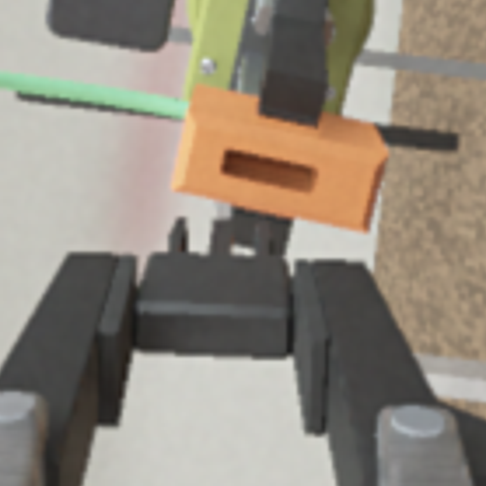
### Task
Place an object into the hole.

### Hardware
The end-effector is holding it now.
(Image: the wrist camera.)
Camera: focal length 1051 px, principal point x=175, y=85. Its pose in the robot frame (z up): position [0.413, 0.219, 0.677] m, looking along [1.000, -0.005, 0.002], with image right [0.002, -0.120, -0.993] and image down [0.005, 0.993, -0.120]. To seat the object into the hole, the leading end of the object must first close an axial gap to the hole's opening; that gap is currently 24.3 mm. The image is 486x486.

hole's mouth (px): x=268, y=171
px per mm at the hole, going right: 5.3
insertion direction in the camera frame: [0.07, -0.17, 0.98]
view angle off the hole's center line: 14.4°
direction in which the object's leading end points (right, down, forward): [0.07, -0.17, 0.98]
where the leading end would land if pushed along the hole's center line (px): x=226, y=190
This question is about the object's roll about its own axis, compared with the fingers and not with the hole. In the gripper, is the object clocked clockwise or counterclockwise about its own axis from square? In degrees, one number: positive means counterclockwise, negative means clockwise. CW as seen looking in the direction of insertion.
+0.1
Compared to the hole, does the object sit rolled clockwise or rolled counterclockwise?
counterclockwise
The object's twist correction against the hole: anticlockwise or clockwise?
The twist correction is clockwise.
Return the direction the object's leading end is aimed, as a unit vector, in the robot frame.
[0.98, -0.18, -0.05]
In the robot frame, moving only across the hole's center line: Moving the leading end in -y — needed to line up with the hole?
yes
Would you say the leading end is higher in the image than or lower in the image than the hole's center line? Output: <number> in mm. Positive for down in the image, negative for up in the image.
+4
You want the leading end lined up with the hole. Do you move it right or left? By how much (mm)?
right, 8 mm
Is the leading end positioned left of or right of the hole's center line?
left
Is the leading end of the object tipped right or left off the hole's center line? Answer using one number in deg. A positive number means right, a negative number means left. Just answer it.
0.0
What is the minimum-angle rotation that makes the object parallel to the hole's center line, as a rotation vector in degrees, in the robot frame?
[0, 0, 0]
